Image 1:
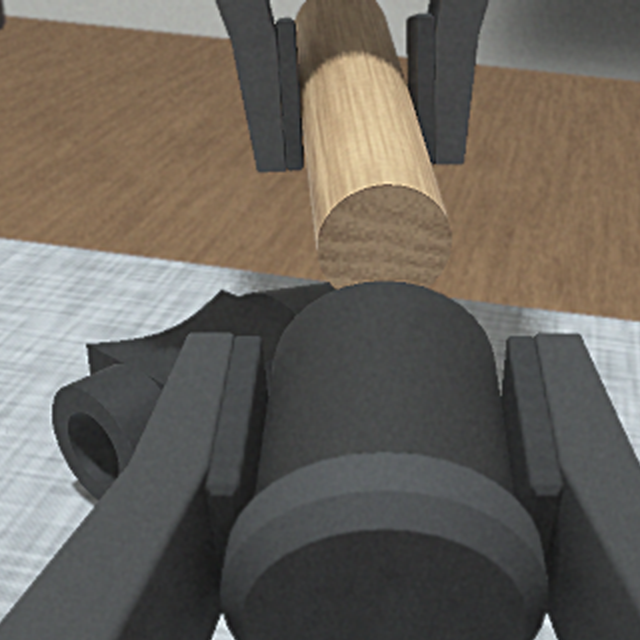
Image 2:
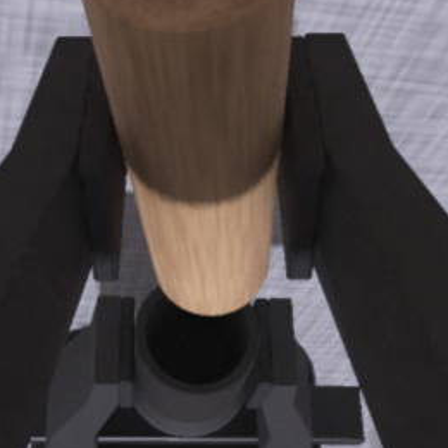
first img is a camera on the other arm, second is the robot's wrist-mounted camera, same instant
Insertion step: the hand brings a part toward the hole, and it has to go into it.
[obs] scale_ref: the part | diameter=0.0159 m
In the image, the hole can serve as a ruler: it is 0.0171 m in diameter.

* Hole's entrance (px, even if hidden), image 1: [384, 374]
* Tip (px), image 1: [384, 247]
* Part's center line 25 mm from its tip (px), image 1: [364, 149]
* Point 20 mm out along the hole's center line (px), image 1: [384, 263]
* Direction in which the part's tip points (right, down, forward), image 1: [0.11, 0.69, -0.72]
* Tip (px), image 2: [211, 258]
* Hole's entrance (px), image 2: [197, 332]
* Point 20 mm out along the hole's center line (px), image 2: [206, 293]
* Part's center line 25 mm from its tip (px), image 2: [204, 183]
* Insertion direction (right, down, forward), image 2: [-0.05, 0.47, 0.88]
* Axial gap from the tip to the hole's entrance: 28 mm
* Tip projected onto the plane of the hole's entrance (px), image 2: [197, 317]
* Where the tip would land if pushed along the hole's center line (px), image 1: [384, 394]
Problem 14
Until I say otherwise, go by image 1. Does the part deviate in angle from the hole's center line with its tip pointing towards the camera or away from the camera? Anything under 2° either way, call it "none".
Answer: none
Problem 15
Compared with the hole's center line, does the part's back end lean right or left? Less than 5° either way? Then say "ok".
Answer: Left
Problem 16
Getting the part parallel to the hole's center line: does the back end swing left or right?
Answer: Right
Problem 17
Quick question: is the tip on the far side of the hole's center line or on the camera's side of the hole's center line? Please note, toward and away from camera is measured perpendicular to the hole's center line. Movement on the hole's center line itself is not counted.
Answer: Far side
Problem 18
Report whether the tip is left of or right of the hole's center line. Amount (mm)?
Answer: 0 mm
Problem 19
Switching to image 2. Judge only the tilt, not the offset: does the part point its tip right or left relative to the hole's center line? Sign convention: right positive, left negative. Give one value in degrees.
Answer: 5.8
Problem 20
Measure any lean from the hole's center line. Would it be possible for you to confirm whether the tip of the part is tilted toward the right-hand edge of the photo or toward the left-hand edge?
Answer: It is tilted toward the right-hand edge.
